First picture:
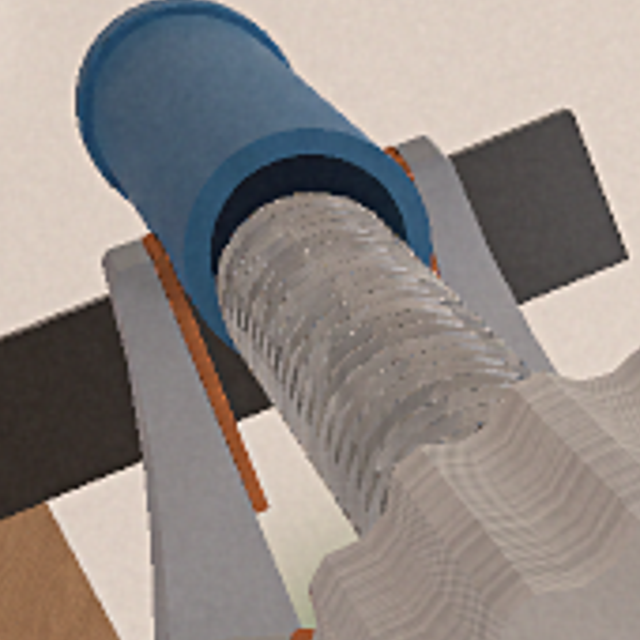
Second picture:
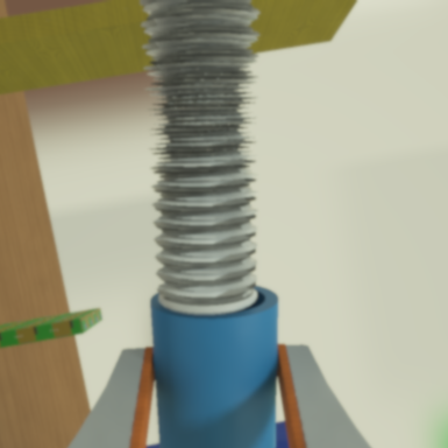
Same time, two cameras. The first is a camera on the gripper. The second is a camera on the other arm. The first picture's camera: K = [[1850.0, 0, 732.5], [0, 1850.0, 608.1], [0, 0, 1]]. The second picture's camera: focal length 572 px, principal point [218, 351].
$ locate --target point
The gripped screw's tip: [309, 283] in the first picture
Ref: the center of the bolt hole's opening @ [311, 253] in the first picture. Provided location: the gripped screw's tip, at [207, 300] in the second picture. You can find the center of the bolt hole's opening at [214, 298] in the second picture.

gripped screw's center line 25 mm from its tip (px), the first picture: [372, 361]
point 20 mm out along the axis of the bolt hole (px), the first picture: [360, 312]
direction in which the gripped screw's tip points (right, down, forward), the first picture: [-0.42, -0.43, 0.80]
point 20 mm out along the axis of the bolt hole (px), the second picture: [212, 195]
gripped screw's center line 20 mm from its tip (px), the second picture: [205, 195]
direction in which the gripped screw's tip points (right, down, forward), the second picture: [0.02, 0.93, 0.37]
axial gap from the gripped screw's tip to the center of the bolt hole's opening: 0.5 mm
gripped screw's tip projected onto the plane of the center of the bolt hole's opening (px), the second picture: [207, 302]
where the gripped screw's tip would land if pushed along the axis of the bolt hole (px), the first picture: [308, 281]
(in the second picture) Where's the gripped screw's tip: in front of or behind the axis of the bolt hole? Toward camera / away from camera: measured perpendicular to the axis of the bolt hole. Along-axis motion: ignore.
in front
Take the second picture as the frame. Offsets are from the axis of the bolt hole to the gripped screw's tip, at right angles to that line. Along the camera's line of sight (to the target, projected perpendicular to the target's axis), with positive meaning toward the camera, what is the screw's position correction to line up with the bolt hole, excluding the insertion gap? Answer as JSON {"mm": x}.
{"mm": -2.7}
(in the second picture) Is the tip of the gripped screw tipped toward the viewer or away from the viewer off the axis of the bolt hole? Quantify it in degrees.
0°
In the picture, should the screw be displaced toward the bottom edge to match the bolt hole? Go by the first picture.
No
